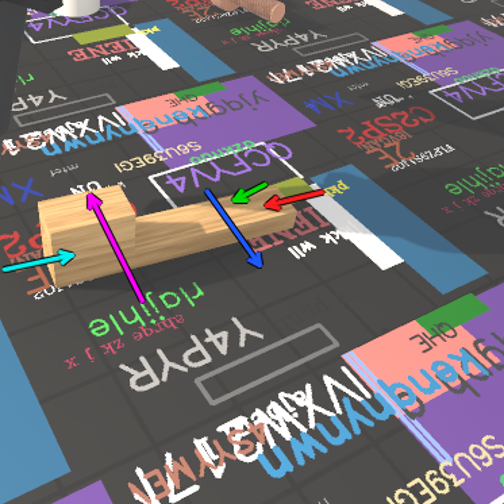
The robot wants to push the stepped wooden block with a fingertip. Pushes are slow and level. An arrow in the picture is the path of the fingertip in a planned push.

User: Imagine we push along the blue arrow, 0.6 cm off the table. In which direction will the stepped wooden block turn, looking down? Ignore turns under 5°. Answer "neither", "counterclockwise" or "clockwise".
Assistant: clockwise
